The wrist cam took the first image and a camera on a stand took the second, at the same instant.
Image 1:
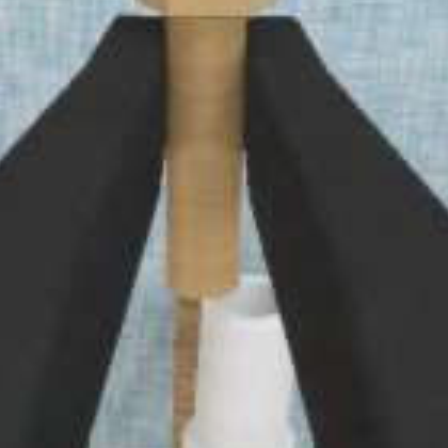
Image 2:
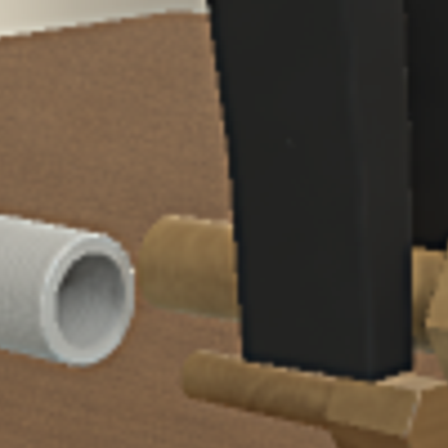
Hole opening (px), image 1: [252, 297]
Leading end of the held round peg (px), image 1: [203, 280]
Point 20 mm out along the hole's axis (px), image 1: [260, 197]
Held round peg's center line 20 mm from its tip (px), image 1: [204, 176]
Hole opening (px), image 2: [90, 300]
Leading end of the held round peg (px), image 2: [169, 262]
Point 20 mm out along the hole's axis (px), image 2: [201, 324]
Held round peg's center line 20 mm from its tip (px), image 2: [287, 280]
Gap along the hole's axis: 5.7 mm
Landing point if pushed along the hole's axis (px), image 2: [138, 256]
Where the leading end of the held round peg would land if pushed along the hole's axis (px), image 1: [201, 308]
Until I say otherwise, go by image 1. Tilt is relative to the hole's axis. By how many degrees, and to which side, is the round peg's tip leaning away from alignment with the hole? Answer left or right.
2 degrees, right
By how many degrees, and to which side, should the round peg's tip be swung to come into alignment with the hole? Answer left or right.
2 degrees, left
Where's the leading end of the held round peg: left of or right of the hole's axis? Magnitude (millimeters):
8.7 mm left
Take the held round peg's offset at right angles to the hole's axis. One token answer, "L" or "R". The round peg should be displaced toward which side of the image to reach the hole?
R
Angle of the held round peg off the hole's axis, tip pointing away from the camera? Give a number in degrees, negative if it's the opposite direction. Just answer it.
2
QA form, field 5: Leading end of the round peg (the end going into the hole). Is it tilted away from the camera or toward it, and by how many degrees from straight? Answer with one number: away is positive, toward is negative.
2°
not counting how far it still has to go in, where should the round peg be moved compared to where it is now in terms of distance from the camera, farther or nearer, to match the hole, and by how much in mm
farther, 4.9 mm
